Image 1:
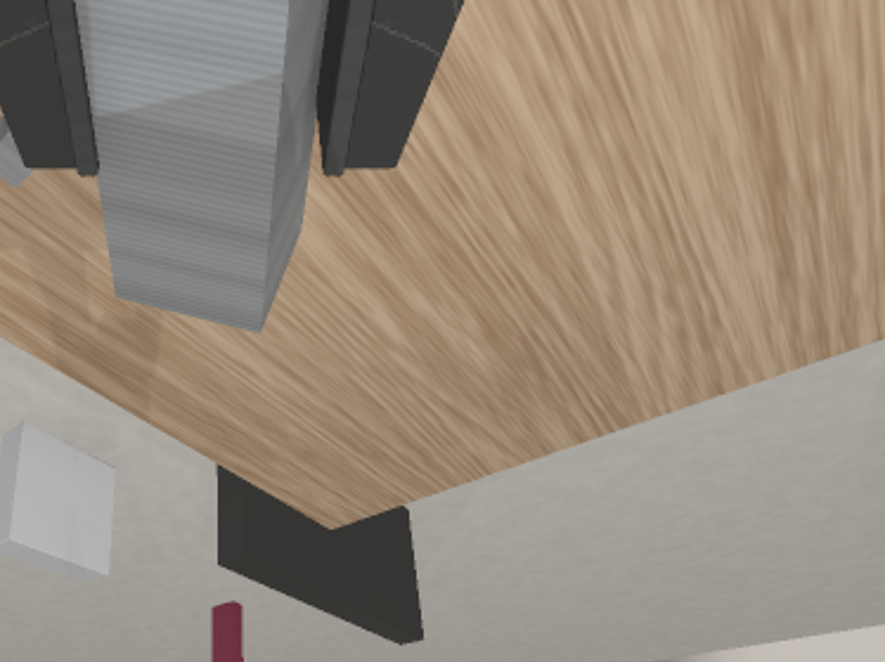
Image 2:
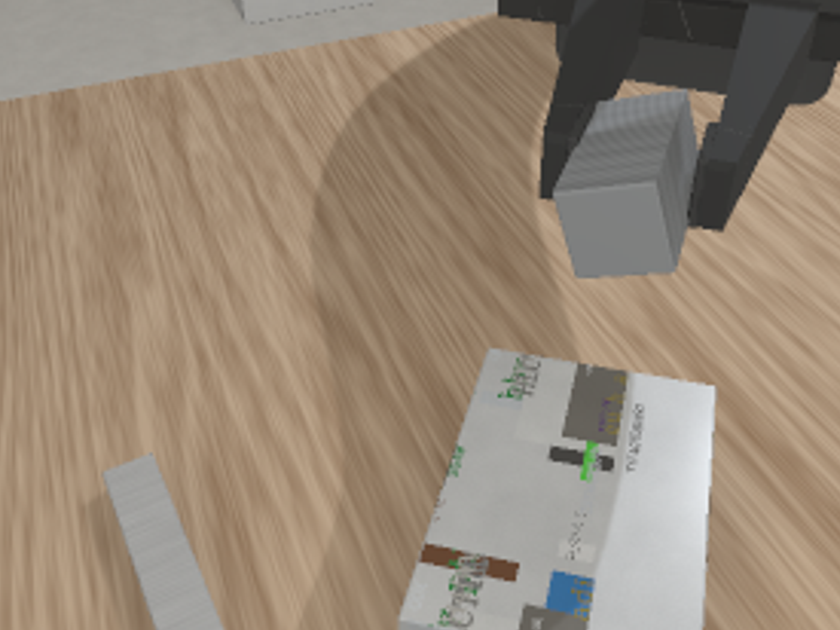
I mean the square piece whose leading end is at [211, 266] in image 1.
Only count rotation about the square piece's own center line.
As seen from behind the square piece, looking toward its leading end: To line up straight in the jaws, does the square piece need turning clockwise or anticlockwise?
anticlockwise
